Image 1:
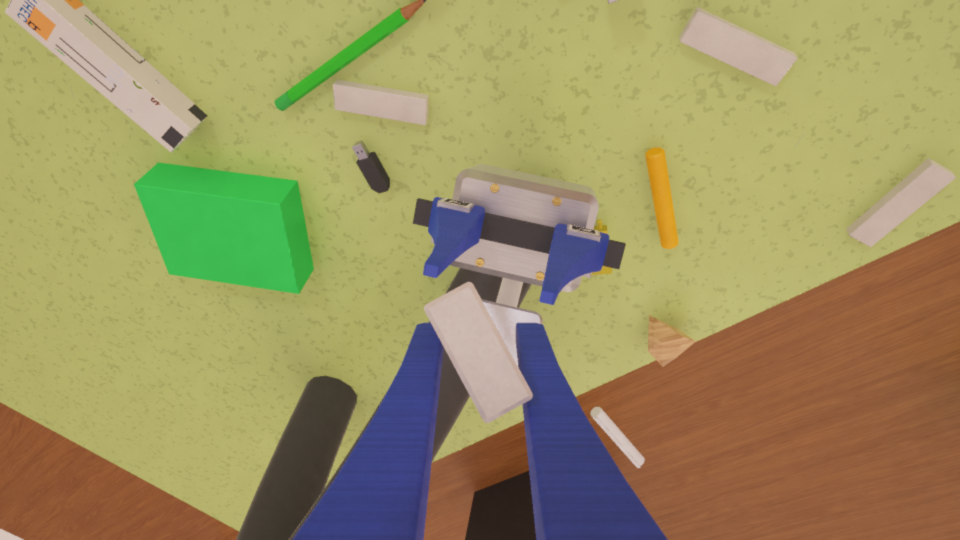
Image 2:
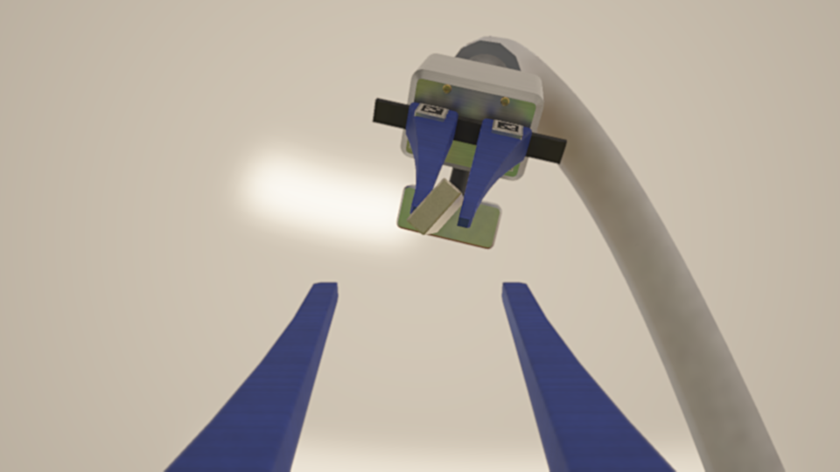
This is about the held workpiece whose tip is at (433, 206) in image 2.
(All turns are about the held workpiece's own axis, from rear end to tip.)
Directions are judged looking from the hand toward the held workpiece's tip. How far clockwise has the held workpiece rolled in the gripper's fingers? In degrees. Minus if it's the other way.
-29
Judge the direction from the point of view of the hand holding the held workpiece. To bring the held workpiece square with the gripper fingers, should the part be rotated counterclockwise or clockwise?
Clockwise
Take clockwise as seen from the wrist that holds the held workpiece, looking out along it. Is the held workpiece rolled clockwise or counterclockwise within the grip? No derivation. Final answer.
Counterclockwise
